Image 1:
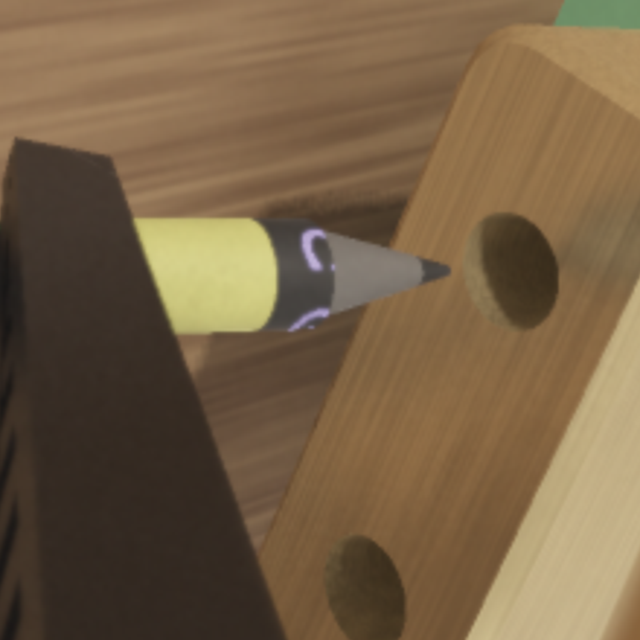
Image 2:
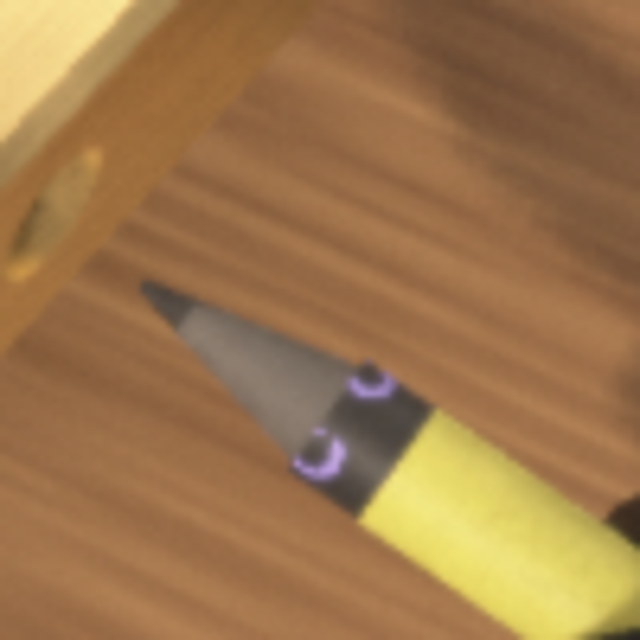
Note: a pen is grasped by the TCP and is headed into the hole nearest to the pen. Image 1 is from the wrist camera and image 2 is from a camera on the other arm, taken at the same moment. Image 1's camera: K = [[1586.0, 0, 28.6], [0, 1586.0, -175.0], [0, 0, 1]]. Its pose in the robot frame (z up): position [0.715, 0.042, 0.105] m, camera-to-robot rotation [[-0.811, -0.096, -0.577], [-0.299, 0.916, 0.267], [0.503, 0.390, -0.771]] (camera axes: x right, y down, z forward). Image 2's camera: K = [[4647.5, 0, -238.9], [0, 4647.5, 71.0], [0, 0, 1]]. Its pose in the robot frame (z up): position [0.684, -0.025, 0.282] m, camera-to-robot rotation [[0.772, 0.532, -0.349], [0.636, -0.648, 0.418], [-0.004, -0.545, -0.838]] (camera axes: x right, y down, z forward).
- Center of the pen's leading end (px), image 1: (447, 270)
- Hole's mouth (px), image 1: (509, 271)
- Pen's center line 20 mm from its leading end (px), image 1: (233, 274)
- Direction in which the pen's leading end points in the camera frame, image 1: [0.92, 0.09, 0.38]
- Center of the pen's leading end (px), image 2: (141, 284)
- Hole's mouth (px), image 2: (52, 215)
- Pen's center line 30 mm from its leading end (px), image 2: (551, 573)
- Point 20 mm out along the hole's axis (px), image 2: (318, 396)
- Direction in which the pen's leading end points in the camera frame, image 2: [-0.81, -0.57, 0.14]
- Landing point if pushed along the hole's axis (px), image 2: (52, 222)
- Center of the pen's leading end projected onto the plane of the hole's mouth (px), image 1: (501, 265)
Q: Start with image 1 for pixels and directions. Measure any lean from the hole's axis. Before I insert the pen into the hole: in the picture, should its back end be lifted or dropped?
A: Dropped
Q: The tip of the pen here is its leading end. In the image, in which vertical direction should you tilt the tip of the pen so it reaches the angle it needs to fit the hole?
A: Up
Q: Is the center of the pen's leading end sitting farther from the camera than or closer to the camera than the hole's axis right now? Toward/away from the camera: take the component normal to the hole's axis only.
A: Farther
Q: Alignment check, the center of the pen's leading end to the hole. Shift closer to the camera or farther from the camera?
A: Closer
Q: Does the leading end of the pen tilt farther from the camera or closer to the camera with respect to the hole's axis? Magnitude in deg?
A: Closer, 12.2°
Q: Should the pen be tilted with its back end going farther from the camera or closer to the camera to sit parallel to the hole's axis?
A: Closer
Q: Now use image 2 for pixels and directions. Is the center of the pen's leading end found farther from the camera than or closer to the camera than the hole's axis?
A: Farther
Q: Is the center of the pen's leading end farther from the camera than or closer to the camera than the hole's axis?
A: Farther
